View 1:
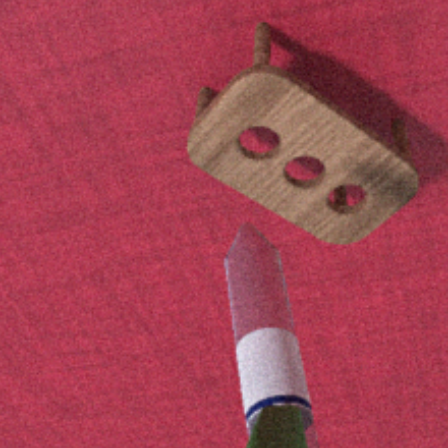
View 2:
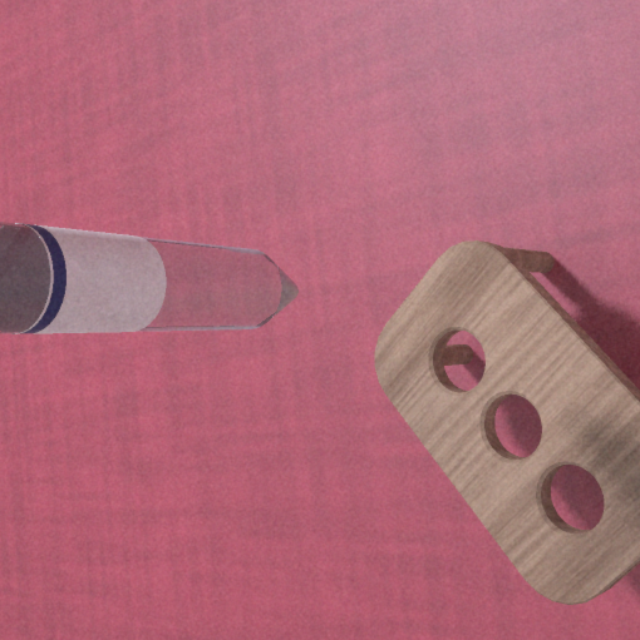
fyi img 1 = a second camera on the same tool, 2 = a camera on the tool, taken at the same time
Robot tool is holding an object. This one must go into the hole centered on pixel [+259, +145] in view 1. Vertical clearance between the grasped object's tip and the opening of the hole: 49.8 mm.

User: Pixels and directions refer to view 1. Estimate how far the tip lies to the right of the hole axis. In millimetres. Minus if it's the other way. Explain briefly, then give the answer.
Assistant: Tip at x=247, y=227, hole at x=259, y=145
Gap along the axis ≈ 49.8 mm
Pushed straight in, it lands at x=253, y=107
Its miss has a component of 7.5 px left
Scale that way ≈ 3.41 px/mm
Offset = 7.5 / 3.41 = 2.2 mm
So: -2.2
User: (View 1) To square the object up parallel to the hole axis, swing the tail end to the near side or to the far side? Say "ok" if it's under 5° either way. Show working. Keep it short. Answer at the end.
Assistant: Tip at x=247, y=227
30 mm back along its center line: x=263, y=324
If it were straight, that would be at x=241, y=327
The difference has a component of 2.9 px to the near side
At about 2.98 px/mm, that's 2.9 / 2.98 = 1.0 mm
Its tail end leans asin(1.0 / 30) = 2° that way, so its tip points to the far side
So: ok
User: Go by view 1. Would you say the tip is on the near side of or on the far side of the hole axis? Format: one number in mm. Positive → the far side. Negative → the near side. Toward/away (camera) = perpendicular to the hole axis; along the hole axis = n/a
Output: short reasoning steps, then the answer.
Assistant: View 1: tip at x=247, y=227, hole at x=259, y=145
View 2: tip at x=290, y=291, hole at x=456, y=361
Let g be the gap along the axis, d the offset away from view 1's camera, and s the offset to the right in view 1
s ≈ -2.2 mm
In view 1 it looks 19.5 mm out along the axis: 0.61 g + 0.79 d + 0.01 s = 19.5
In view 2 it looks -13.6 mm across the axis (down is positive): 0.96 d + 0.27 s = -13.6
Solving: g = 49.5 mm, d = -13.5 mm
So: -13.5
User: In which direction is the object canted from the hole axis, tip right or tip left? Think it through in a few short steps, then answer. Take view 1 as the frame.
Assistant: Tip at x=247, y=227
30 mm back along its center line: x=263, y=324
If it were straight, that would be at x=241, y=327
The difference has a component of 21.3 px right
At about 4.82 px/mm, that's 21.3 / 4.82 = 4.4 mm
Its tail end leans asin(4.4 / 30) = 8° that way, so its tip points left
So: Left
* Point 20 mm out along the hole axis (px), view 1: x=257, y=188
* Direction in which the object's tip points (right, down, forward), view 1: [-0.15, -0.71, 0.69]
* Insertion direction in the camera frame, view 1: [0.00, -0.73, 0.68]
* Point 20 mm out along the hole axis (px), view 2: x=398, y=365
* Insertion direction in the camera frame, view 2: [0.63, 0.02, 0.77]
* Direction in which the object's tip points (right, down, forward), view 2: [0.51, 0.03, 0.86]
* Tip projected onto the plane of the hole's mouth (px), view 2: x=457, y=295
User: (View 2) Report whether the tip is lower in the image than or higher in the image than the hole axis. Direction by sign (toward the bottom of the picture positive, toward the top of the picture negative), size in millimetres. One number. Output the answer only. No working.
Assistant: -13.7
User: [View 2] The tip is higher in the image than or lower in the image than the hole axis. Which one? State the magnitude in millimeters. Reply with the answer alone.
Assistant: 13.7 mm higher
